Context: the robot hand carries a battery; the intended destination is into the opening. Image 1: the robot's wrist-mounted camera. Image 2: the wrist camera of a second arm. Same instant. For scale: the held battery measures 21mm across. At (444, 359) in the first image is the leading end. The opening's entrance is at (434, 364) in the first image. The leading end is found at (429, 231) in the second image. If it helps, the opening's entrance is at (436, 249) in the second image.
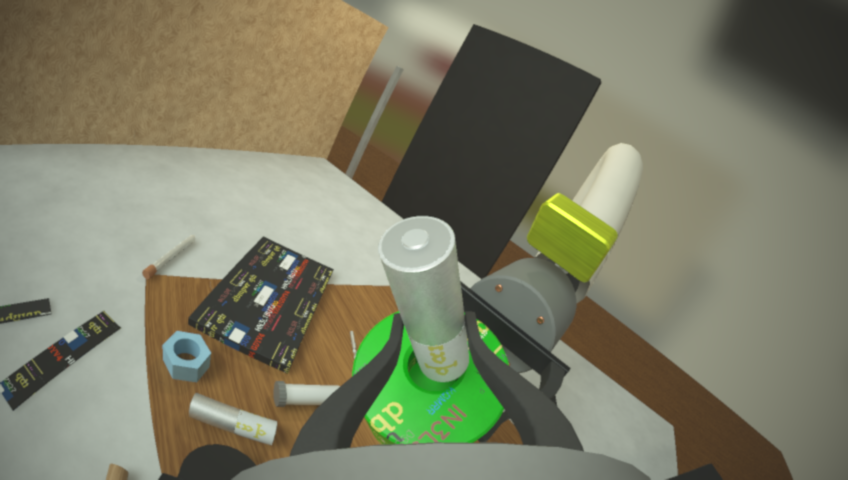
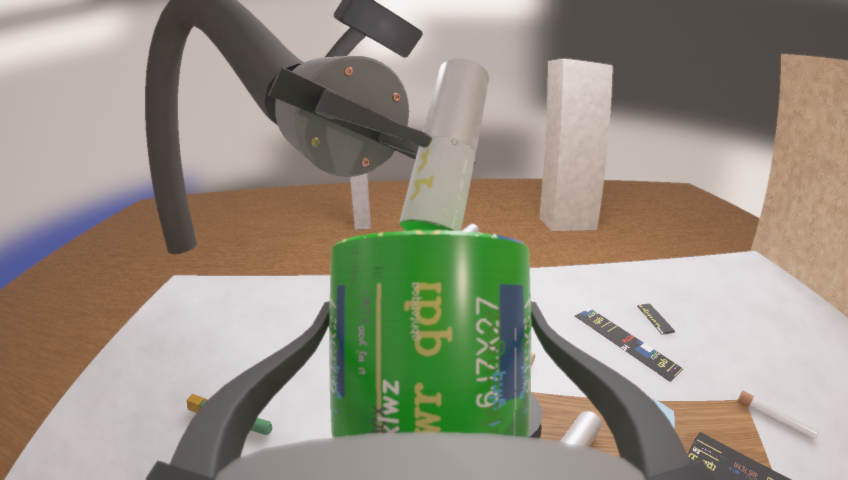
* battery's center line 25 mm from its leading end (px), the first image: (436, 329)
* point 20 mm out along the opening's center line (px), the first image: (438, 346)
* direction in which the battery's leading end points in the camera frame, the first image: [0.14, 0.72, 0.69]
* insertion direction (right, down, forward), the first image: [-0.06, 0.65, 0.76]
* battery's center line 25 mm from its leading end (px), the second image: (443, 166)
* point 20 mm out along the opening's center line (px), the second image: (436, 193)
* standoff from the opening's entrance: 5.6 mm
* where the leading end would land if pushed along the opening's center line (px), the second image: (429, 247)
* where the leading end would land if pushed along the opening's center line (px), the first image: (442, 364)
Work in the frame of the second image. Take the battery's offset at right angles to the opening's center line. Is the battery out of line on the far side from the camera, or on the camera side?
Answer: On the camera side, 2.4 mm.
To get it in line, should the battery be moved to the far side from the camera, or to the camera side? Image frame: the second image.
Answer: To the far side from the camera, 2.4 mm.
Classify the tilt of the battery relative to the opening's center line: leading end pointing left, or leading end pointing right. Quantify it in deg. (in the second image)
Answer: 12 degrees left
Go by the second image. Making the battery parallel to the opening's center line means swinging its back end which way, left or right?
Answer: left
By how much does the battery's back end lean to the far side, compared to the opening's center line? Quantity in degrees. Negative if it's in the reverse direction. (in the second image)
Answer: 4
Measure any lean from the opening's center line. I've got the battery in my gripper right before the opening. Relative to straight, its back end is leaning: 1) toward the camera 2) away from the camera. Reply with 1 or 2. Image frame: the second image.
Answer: 2
